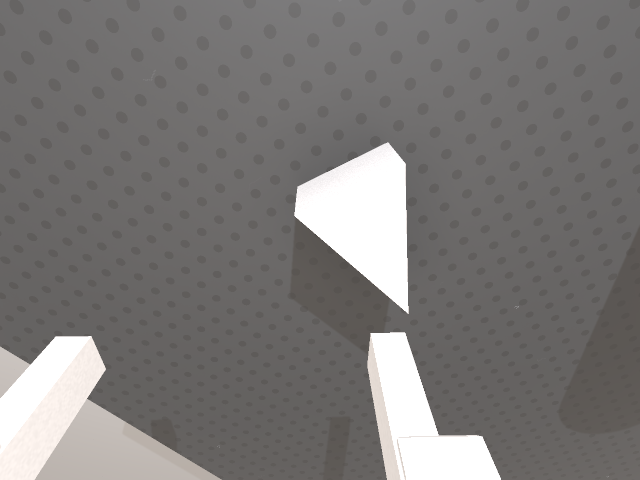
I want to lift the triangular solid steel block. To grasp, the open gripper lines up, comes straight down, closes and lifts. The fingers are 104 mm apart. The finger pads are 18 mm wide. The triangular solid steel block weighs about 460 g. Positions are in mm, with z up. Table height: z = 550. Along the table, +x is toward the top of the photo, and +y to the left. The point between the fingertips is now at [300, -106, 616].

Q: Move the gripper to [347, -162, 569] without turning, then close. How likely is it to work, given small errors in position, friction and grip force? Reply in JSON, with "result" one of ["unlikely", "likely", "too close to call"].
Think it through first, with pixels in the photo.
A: Open fingertips: [253, 190] and [485, 189]
Their height above the table: 19 mm
Way in: clear.
The fingers overlap it by 15 mm from their tips.
Width at the pads: 45 mm
Once gripped, the pads press on it head-on.
Weight: about 460 g
Center of mass: [365, 220], 17 mm horizontally from the middle of where it's gripped
The pads can hold that.
Answer: {"result": "likely"}

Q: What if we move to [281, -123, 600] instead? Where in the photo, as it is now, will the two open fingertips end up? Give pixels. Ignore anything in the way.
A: [172, 354] and [399, 351]

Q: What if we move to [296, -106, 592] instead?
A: [131, 317] and [360, 315]

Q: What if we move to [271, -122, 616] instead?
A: [160, 400] and [401, 396]

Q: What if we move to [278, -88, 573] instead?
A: [123, 319] and [320, 317]

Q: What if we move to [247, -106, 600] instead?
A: [150, 401] and [356, 398]

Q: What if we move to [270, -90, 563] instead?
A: [140, 318] and [324, 316]

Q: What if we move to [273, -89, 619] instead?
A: [75, 405] and [325, 401]
